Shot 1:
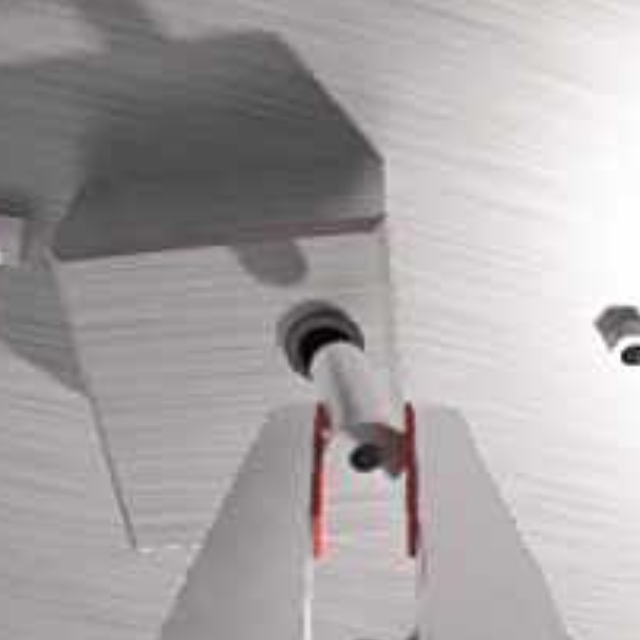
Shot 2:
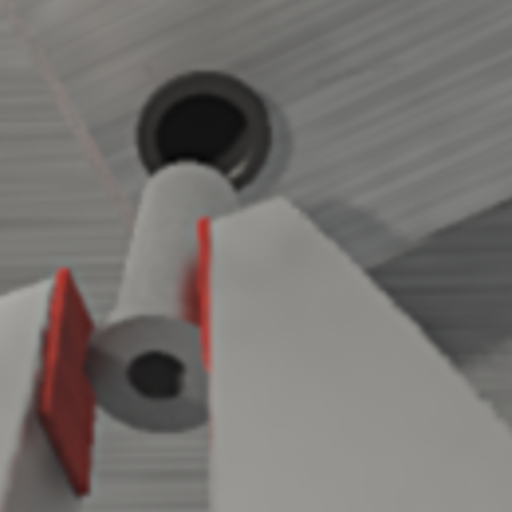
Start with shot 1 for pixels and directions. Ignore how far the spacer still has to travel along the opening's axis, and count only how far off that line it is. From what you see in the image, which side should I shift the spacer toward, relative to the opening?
The left
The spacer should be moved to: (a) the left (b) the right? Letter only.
a
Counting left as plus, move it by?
2.4 mm
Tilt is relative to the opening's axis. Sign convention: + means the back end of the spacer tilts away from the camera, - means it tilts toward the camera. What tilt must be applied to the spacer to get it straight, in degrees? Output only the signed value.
+4
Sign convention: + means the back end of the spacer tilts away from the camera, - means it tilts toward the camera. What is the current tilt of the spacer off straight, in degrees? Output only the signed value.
-4
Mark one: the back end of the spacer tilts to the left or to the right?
right
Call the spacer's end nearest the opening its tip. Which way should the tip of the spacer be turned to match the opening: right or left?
Right
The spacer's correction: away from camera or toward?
Away from the camera.
